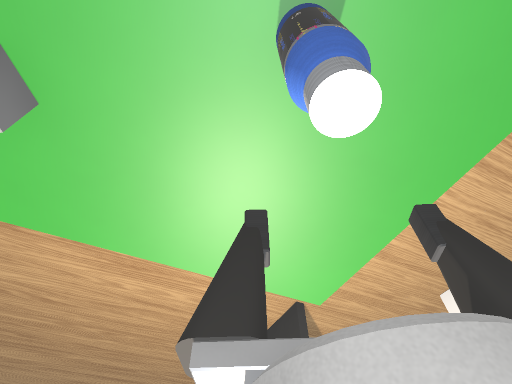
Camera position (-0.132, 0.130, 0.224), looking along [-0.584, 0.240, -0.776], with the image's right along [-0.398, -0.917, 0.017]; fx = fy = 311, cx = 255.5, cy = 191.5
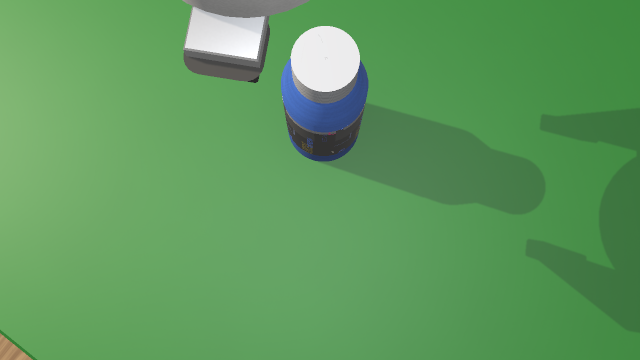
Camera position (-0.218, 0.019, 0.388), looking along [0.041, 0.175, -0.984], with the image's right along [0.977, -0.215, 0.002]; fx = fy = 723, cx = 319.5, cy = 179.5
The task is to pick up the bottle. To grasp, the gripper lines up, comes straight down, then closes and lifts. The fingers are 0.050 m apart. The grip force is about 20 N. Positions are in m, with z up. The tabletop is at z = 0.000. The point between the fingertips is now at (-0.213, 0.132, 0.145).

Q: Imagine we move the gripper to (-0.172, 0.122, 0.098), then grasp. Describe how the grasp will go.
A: A finger catches its edge, and pushes it aside.

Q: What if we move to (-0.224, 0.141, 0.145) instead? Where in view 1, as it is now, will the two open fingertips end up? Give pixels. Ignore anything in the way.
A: (256, 244) and (388, 240)

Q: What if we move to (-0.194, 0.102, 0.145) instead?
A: (337, 144) and (509, 138)

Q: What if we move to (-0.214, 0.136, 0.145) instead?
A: (257, 222) and (398, 217)

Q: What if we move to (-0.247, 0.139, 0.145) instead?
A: (282, 275) and (402, 272)

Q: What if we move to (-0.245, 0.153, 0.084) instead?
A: (250, 191) and (336, 188)

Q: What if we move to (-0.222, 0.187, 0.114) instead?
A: (167, 219) and (270, 216)

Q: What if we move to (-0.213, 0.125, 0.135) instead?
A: (282, 193) and (418, 188)

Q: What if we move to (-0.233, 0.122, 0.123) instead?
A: (303, 205) and (418, 201)
